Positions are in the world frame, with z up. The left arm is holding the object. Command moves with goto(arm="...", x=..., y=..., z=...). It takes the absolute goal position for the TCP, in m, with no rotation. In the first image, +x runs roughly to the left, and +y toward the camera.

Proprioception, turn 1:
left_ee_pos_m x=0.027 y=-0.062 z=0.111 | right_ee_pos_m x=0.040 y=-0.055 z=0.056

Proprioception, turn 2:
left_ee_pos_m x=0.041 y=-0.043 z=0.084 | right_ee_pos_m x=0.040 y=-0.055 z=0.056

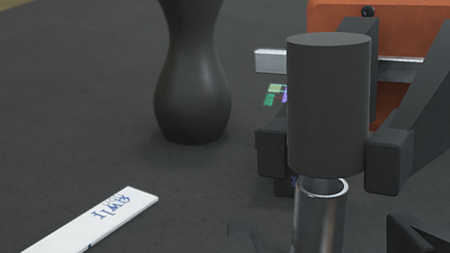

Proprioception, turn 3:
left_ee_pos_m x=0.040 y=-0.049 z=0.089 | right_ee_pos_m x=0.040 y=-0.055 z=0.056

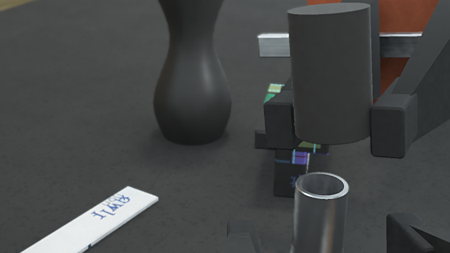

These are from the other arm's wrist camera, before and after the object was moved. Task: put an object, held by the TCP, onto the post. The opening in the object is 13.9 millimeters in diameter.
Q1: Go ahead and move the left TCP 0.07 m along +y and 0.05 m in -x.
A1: goto(arm="left", x=-0.010, y=0.021, z=0.089)
